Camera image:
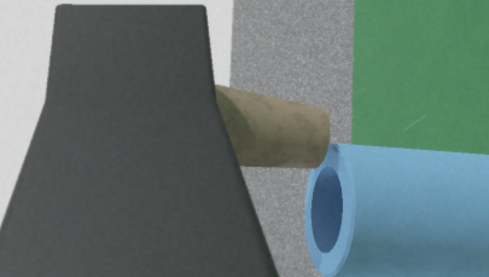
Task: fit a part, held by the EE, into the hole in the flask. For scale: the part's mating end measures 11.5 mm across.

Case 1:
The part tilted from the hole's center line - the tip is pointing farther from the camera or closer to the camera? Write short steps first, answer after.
Tip at (316, 138)
10 mm back along its center line: (248, 129)
If it were straight, that would be at (246, 133)
The difference has a component of 1.3 px closer to the camera
At about 1.85 px/mm, that's 1.3 / 1.85 = 0.7 mm
Its rear end leans asin(0.7 / 10) = 4° that way, so its tip points farther from the camera
Answer: Farther

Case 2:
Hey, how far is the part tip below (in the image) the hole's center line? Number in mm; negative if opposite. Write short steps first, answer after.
Tip at (316, 138), hole at (326, 209)
Gap along the axis ≈ 2.3 mm
Pushed straight in, it lands at (332, 139)
Its miss has a component of 70.2 px up in the image
Scale that way ≈ 7.13 px/mm
Offset = 70.2 / 7.13 = 9.8 mm
Answer: -9.8
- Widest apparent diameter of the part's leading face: 61 px
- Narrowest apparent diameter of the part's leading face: 25 px
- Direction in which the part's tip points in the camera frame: [0.98, 0.12, 0.16]
